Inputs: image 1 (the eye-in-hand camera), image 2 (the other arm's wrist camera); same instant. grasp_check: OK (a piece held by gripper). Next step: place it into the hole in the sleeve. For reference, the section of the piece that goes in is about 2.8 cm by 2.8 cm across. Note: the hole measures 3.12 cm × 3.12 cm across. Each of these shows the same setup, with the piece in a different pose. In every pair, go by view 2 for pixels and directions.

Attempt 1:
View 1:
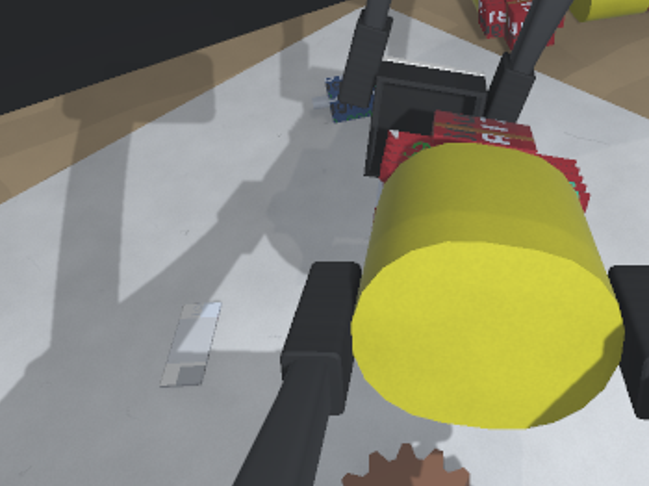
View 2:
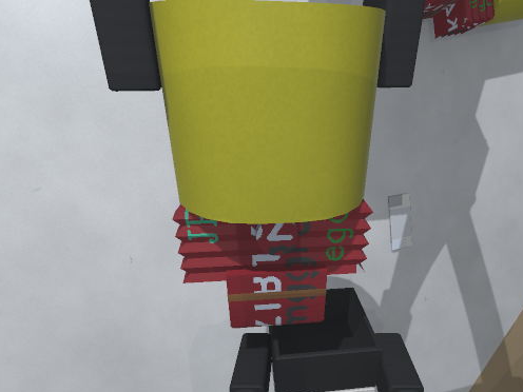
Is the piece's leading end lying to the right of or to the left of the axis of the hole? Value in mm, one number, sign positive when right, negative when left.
-15.6
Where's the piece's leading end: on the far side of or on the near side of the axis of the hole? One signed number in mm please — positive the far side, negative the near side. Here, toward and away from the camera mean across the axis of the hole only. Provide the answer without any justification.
-1.7
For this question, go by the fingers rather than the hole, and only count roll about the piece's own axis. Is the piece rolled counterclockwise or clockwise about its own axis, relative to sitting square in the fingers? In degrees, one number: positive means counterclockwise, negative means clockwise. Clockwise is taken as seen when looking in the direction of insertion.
-9
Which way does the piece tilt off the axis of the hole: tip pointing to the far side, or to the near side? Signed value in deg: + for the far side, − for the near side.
0
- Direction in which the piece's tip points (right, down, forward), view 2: [-0.02, 0.86, 0.50]

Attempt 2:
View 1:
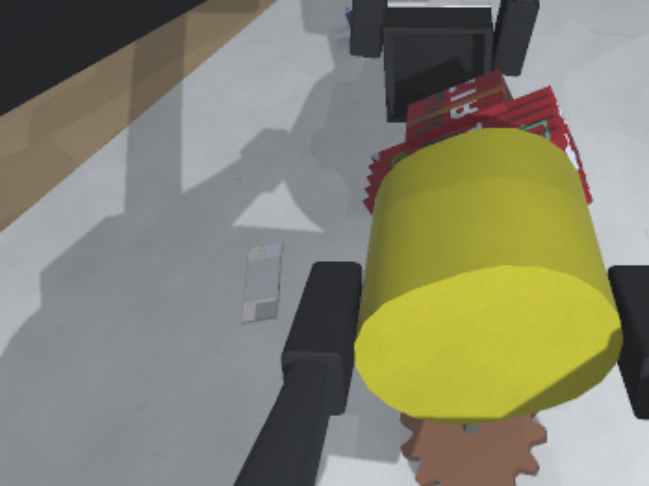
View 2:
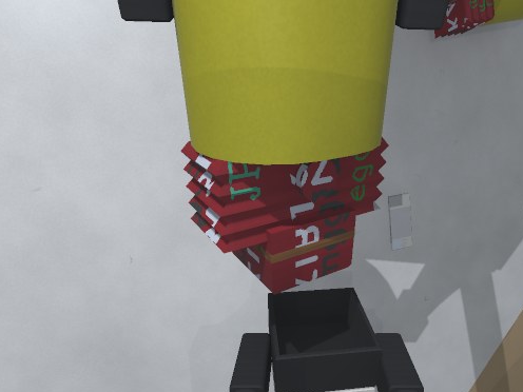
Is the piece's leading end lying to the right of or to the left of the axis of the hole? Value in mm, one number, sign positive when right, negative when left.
-10.9
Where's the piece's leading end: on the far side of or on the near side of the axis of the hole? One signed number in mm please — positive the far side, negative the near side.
0.3
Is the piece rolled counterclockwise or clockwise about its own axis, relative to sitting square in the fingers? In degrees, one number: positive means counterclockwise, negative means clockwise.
25
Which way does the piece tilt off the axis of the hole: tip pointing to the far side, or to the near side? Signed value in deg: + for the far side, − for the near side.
0
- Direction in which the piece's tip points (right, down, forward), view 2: [-0.01, 0.87, 0.50]

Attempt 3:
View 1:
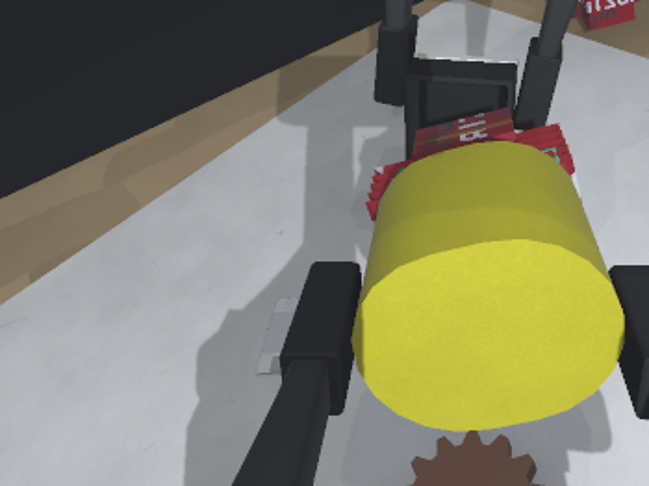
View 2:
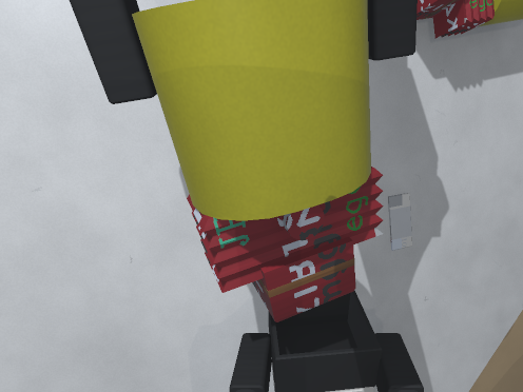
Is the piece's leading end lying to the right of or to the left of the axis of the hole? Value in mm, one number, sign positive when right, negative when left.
-7.6
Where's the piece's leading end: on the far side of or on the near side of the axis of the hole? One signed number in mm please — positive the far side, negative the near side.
2.3
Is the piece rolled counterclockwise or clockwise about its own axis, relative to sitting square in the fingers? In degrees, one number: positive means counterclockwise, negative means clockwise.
16
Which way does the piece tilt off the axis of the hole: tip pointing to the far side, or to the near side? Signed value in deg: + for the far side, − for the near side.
4
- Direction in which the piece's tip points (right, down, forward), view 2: [0.13, 0.83, 0.55]
